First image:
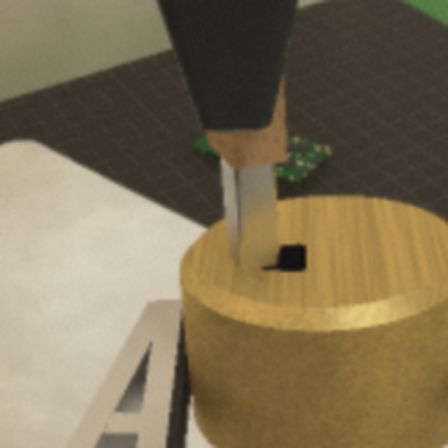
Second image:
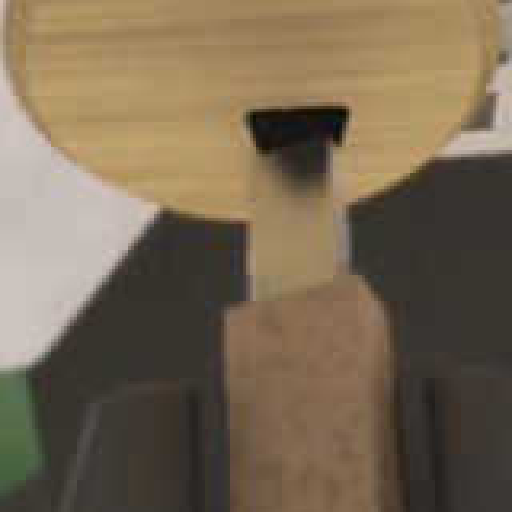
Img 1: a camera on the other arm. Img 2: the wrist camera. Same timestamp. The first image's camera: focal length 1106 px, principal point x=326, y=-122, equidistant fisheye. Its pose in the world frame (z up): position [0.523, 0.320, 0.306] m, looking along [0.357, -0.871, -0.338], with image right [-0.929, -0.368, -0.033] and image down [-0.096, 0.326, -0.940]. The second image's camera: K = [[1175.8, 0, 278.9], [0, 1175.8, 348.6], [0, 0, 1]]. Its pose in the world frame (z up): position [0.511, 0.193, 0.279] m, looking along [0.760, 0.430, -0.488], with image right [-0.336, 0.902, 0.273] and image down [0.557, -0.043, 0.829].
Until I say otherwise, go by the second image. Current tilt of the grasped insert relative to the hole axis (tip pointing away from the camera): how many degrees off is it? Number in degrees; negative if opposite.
0
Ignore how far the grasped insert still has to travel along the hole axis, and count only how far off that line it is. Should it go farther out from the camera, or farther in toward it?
Farther in toward the camera, 3.4 mm.
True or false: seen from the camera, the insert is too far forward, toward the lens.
False
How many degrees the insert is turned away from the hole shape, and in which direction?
22° counterclockwise
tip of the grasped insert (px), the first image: x=252, y=257
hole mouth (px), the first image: x=283, y=257
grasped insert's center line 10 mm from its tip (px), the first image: x=247, y=177
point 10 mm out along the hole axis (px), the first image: x=278, y=177
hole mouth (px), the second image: x=298, y=130
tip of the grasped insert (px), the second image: x=298, y=162
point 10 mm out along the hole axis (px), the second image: x=304, y=244
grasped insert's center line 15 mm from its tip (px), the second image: x=308, y=335
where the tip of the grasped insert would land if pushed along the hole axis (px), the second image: x=298, y=161
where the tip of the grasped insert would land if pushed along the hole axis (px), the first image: x=252, y=258
